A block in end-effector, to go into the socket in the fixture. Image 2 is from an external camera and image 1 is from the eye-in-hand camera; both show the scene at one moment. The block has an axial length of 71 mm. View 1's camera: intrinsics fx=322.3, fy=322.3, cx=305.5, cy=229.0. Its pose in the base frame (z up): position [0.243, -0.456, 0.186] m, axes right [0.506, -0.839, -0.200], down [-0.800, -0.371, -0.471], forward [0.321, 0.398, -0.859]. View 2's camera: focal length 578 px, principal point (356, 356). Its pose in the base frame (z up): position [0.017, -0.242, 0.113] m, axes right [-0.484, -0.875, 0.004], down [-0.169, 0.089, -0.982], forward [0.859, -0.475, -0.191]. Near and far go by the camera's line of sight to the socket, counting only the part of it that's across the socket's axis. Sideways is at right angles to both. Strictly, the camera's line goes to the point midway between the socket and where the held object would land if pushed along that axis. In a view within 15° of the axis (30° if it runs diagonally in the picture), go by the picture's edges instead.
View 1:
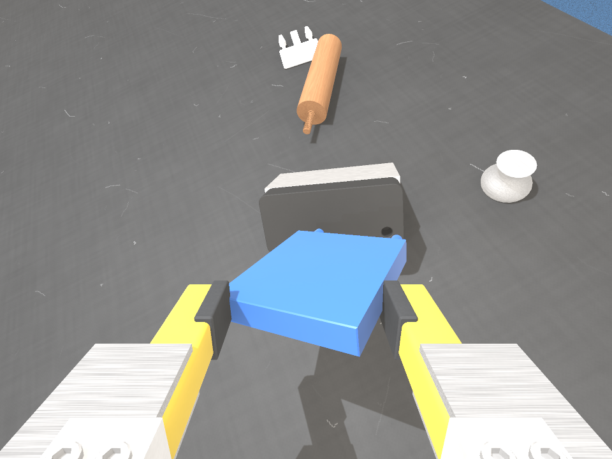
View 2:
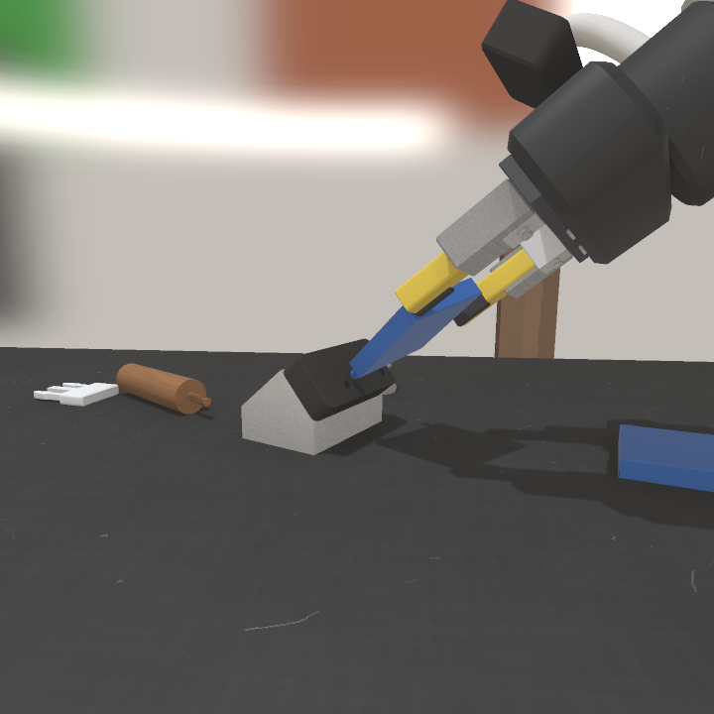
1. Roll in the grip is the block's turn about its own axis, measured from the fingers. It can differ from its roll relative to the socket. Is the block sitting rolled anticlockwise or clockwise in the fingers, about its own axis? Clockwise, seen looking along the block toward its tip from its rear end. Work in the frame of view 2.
Anticlockwise
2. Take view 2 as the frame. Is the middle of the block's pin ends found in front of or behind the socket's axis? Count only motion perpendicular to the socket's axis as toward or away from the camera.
Behind
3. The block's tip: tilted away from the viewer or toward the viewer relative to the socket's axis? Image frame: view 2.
Away
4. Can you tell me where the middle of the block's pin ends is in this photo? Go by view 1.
(356, 235)
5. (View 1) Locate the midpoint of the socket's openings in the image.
(348, 234)
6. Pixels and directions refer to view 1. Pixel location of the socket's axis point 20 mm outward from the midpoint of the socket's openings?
(346, 251)
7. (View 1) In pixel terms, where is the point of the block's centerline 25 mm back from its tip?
(336, 258)
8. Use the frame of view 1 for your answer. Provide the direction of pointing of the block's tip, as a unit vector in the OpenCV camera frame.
[0.47, -0.37, 0.80]
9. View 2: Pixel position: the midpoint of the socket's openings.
(366, 378)
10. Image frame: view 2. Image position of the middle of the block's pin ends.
(378, 363)
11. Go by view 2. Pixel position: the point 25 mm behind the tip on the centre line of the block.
(399, 343)
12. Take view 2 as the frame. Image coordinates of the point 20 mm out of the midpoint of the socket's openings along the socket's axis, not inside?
(389, 359)
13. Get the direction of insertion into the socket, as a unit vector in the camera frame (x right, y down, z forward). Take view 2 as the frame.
[-0.65, 0.55, 0.52]
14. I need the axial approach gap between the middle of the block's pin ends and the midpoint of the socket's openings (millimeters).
9
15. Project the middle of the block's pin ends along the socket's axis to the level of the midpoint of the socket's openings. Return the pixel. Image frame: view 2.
(367, 372)
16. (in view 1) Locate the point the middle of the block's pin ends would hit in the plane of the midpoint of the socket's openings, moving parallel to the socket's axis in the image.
(356, 228)
